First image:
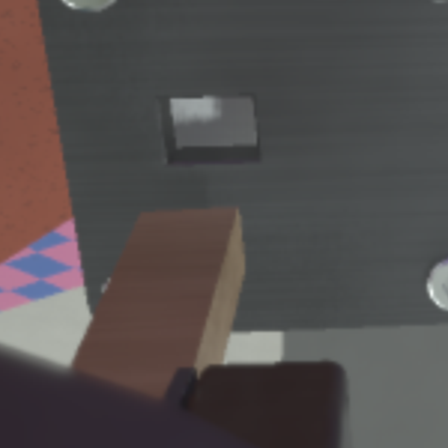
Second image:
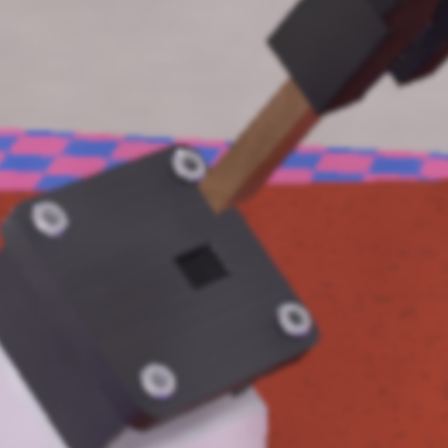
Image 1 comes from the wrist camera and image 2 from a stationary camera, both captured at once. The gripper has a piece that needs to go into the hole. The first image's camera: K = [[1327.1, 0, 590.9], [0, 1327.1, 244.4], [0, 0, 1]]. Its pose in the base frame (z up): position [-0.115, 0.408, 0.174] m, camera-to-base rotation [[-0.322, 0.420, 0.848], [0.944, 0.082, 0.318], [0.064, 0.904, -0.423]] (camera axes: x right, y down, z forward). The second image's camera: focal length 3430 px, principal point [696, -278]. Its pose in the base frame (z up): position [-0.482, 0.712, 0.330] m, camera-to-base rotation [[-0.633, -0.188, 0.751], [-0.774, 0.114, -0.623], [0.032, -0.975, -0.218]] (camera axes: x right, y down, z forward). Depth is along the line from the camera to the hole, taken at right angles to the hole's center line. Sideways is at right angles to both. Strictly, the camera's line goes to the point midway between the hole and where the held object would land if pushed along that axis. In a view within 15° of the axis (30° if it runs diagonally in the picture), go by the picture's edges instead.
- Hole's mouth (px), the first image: [208, 130]
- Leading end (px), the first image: [194, 240]
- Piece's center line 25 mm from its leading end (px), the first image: [152, 361]
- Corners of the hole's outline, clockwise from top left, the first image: [157, 99], [251, 97], [258, 160], [166, 163]
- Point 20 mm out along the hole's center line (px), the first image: [168, 198]
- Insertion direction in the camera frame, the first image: [-0.08, -0.38, 0.92]
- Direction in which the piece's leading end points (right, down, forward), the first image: [-0.15, -0.38, 0.91]
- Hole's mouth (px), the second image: [202, 265]
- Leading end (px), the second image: [225, 191]
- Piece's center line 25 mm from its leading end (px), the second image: [292, 113]
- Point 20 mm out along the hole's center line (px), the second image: [260, 203]
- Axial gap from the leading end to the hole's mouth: 15 mm
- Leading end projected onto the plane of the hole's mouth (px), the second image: [181, 239]
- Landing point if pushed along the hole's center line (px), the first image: [222, 184]
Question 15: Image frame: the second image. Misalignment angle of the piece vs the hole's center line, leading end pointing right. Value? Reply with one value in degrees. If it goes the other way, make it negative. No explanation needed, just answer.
1
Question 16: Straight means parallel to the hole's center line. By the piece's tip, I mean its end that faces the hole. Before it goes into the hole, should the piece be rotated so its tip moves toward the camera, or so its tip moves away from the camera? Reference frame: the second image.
It should be rotated so its tip moves toward the camera.
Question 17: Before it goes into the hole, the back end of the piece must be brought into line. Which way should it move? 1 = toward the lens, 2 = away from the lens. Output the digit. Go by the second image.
2
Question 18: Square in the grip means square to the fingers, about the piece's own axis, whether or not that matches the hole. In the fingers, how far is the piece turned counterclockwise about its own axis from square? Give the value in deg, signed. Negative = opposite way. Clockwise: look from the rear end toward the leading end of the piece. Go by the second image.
0
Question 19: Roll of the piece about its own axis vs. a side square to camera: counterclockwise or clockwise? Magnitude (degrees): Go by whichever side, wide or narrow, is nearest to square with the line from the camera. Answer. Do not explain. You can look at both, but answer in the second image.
Clockwise, 20 degrees
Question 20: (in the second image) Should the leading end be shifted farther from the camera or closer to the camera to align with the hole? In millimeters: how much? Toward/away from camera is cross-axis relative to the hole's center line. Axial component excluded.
Closer, 1 mm
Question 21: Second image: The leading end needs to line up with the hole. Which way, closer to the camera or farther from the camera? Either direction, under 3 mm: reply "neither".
neither
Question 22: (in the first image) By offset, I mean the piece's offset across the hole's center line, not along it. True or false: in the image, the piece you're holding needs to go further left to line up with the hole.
True
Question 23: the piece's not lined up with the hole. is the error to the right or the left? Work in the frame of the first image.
to the right
